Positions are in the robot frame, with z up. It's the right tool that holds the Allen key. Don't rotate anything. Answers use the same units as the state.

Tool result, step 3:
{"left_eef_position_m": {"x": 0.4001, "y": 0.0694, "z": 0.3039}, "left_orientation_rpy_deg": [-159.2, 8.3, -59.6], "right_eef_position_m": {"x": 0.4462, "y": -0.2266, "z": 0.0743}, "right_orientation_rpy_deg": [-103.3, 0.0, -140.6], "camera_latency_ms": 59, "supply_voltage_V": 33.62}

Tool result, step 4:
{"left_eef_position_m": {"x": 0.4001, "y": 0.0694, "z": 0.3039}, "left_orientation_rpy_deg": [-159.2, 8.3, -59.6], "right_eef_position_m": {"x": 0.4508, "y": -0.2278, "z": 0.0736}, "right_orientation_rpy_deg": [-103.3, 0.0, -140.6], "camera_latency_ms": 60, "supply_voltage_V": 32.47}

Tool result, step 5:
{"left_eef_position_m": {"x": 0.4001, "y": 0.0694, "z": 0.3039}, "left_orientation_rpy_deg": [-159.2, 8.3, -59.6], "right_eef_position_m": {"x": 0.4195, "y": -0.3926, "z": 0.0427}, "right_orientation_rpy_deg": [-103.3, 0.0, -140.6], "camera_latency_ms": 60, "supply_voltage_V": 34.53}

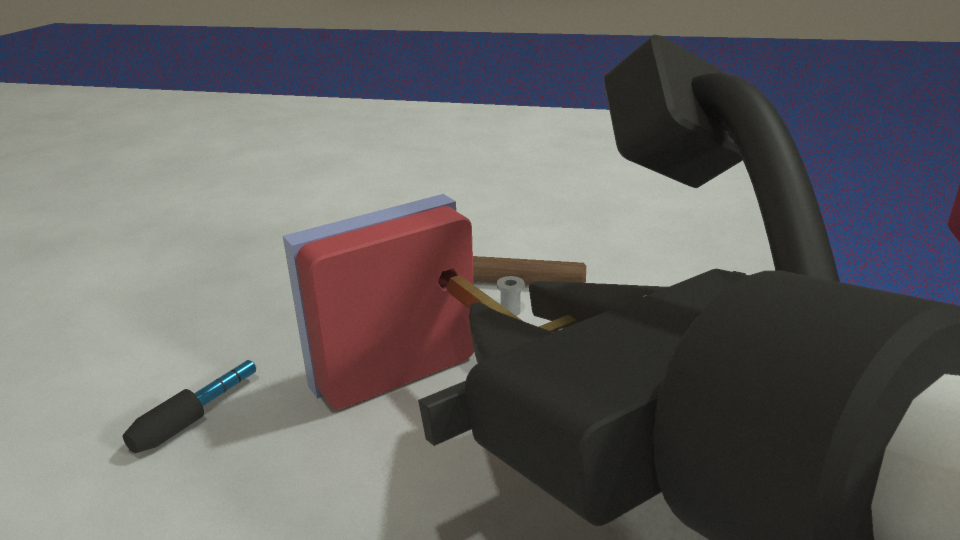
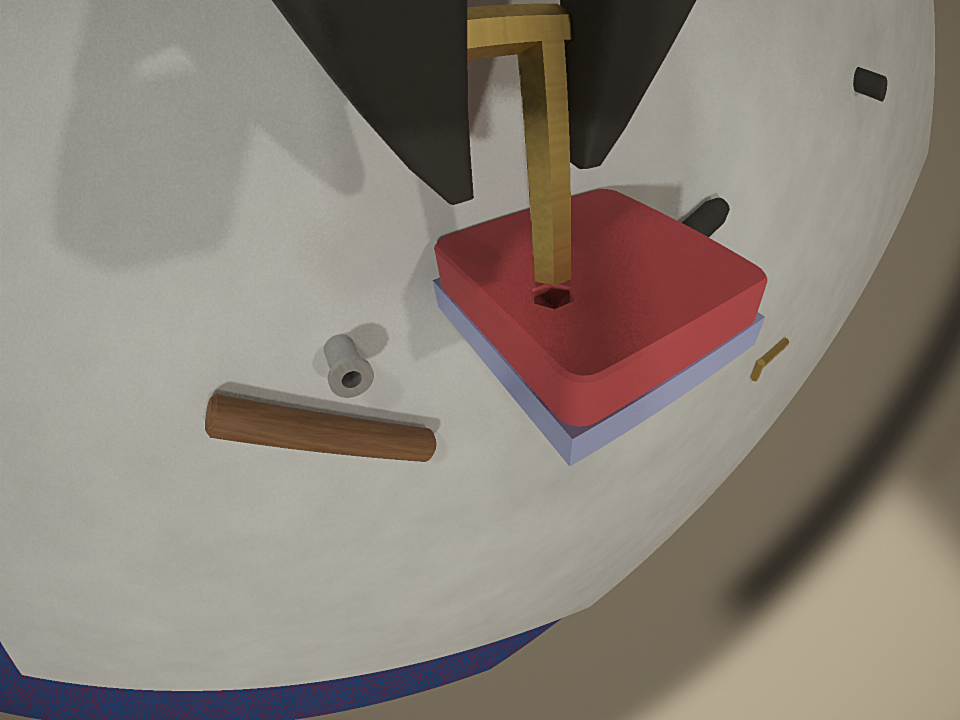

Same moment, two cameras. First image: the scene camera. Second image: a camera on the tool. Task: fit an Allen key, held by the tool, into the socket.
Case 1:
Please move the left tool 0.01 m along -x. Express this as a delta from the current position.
{"x": -0.0100, "y": 0.0000, "z": 0.0000}
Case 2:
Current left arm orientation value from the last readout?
[-159.2, 8.3, -59.6]
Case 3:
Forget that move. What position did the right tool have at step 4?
{"x": 0.4508, "y": -0.2278, "z": 0.0736}
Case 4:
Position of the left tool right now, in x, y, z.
{"x": 0.4001, "y": 0.0694, "z": 0.3039}
